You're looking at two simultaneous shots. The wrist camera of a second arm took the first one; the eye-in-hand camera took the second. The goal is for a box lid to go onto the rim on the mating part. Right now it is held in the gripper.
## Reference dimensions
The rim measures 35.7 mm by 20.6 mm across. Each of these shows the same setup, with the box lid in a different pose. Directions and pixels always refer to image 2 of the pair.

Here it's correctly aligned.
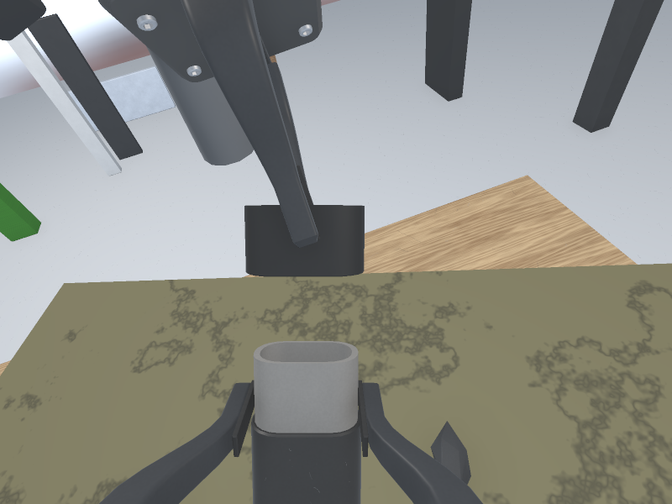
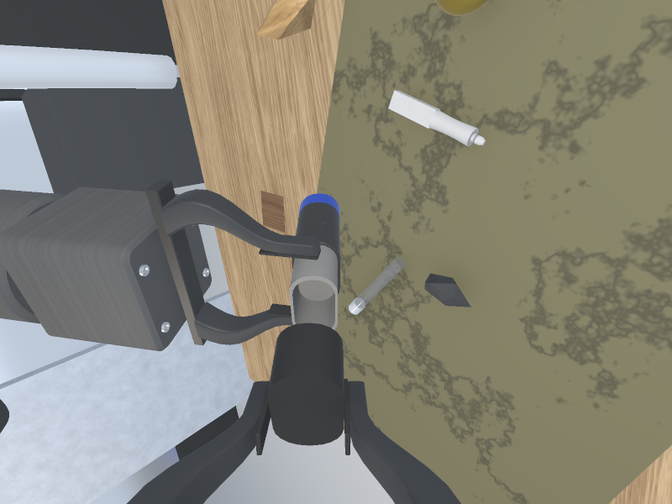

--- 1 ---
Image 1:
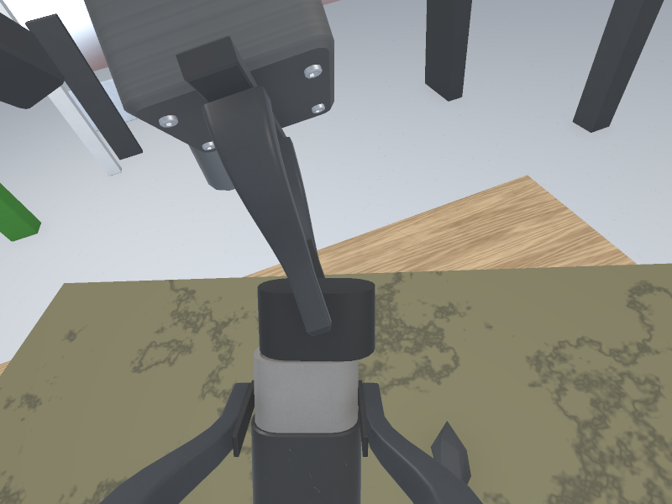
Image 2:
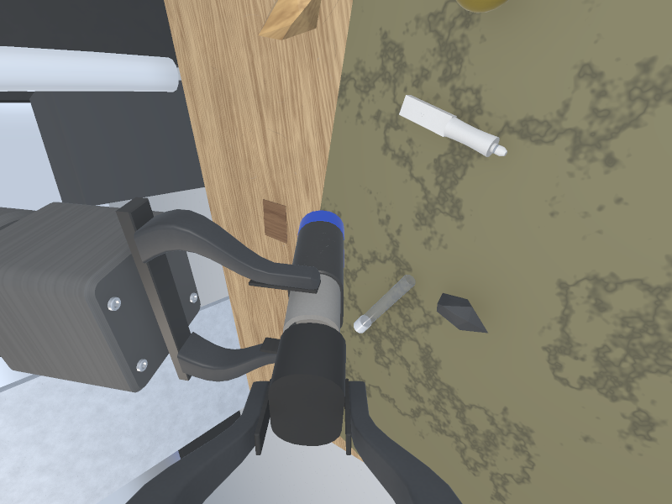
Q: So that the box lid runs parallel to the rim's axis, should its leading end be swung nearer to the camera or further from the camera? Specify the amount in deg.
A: 0°

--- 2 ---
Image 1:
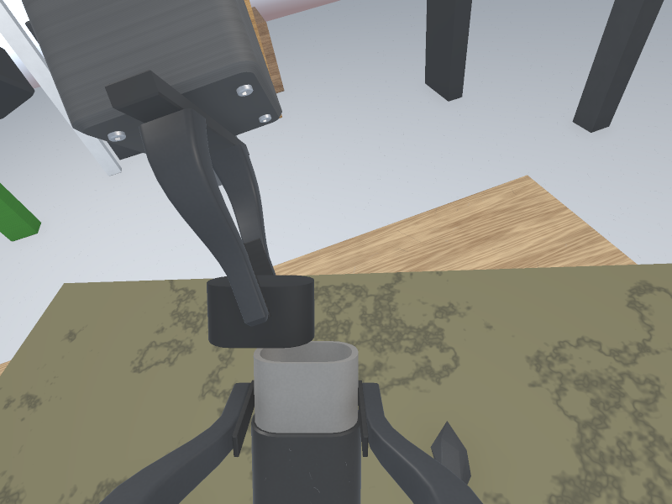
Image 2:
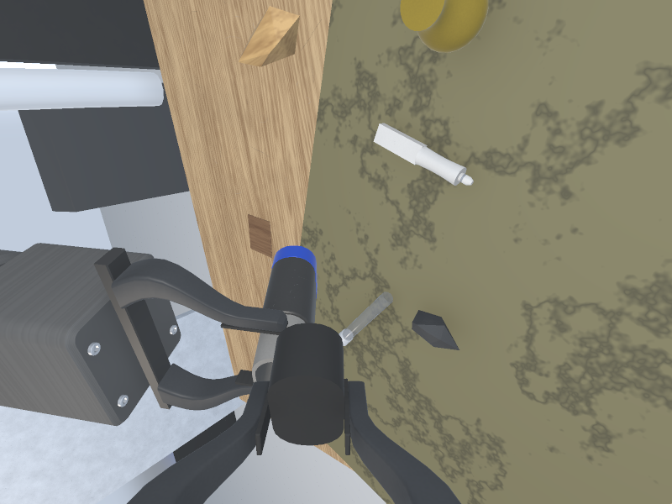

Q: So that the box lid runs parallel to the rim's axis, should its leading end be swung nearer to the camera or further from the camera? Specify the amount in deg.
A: 0°

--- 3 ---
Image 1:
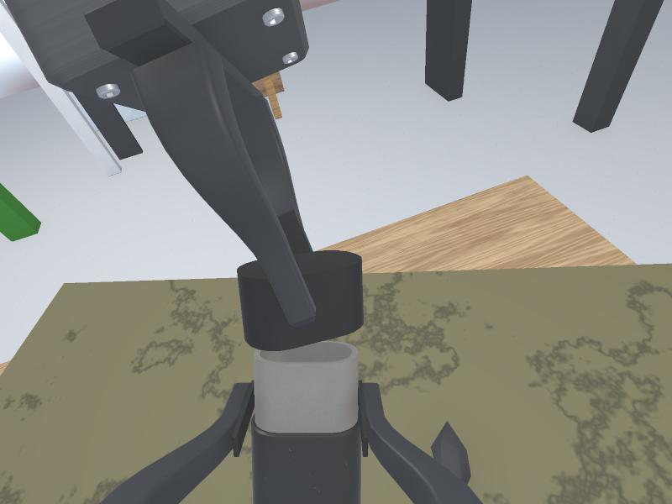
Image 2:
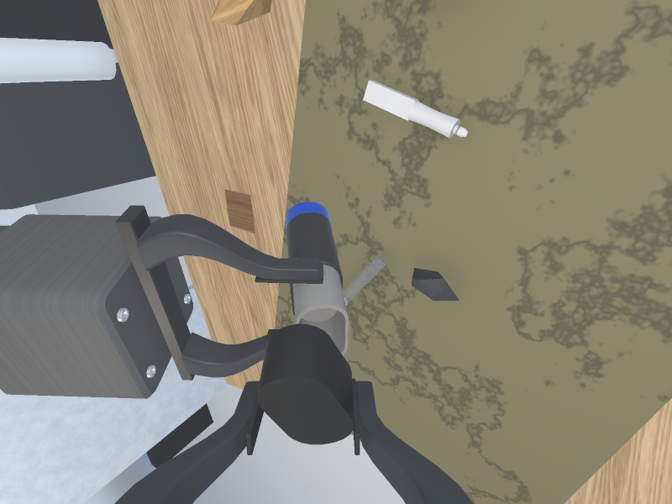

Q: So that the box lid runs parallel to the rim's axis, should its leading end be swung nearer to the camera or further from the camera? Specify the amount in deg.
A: Nearer, 3°
